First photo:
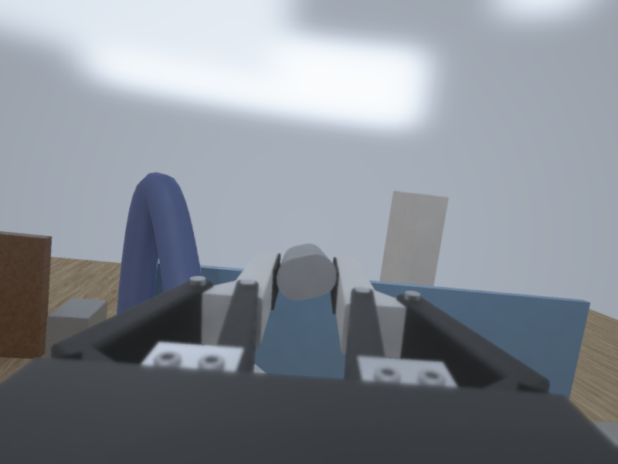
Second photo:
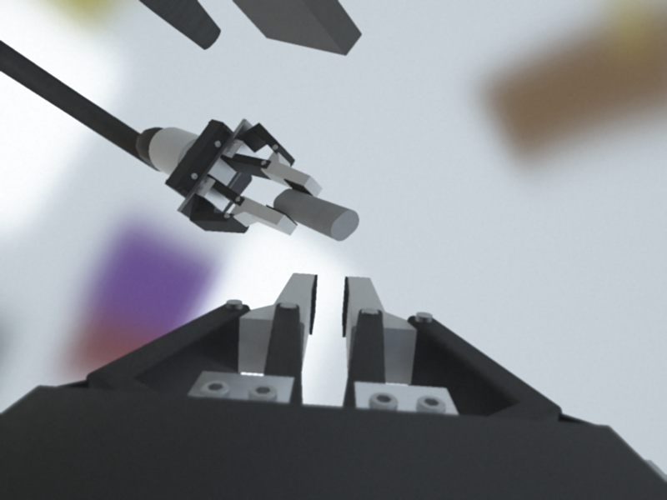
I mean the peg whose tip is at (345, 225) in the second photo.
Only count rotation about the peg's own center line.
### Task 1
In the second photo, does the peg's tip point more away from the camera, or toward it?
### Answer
Toward

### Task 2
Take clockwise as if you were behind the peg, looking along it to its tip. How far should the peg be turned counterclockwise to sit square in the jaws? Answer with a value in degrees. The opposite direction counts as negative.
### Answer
-16

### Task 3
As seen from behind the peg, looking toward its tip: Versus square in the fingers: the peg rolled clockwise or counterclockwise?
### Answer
Counterclockwise
